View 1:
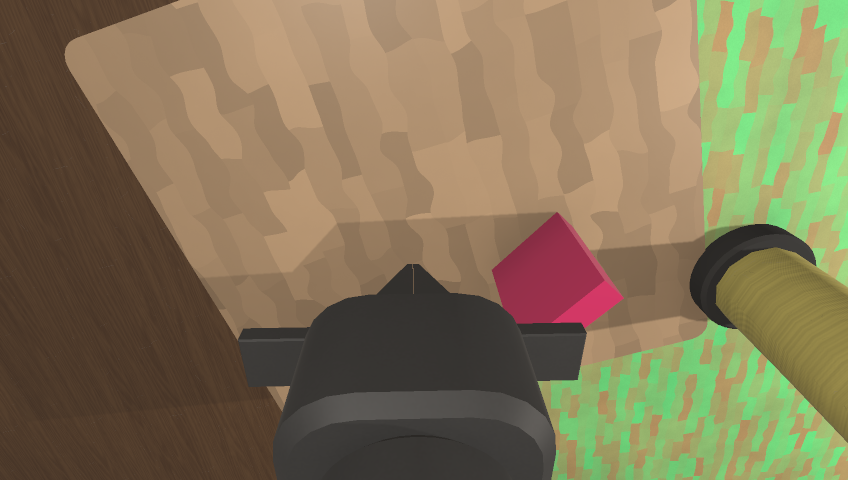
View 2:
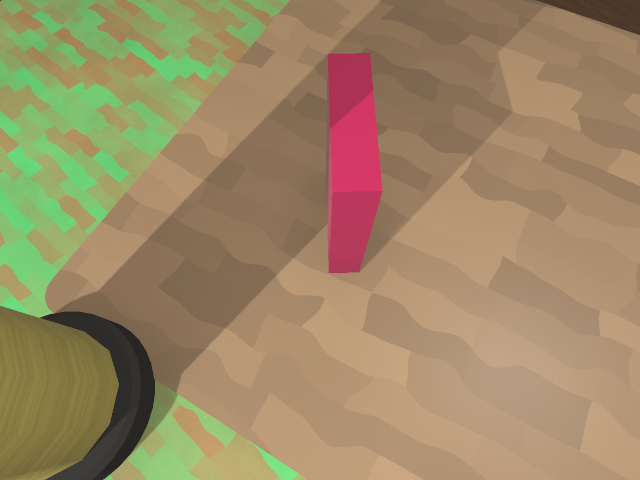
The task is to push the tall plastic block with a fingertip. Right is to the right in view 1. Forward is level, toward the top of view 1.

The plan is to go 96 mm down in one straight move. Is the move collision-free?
Yes.
